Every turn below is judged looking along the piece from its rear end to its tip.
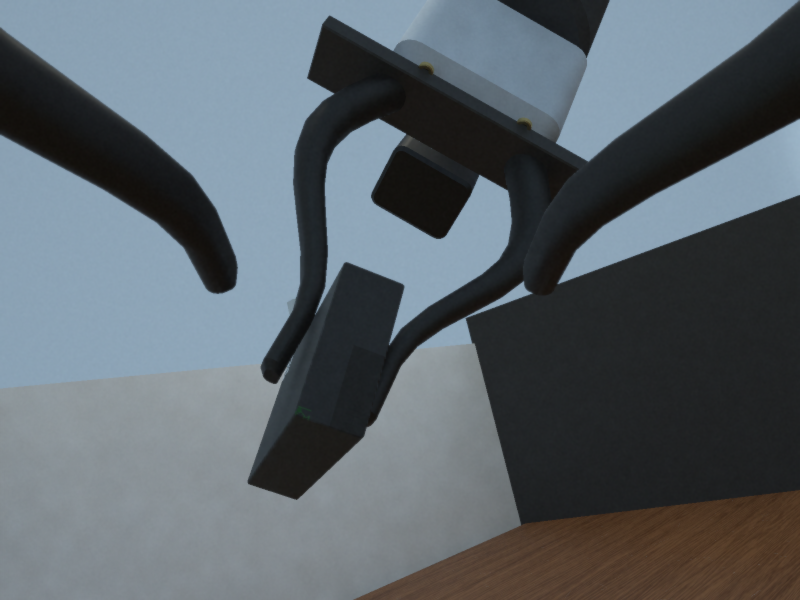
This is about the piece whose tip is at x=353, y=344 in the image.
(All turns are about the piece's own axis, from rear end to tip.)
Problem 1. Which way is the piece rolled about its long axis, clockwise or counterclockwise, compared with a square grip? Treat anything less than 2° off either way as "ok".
Clockwise
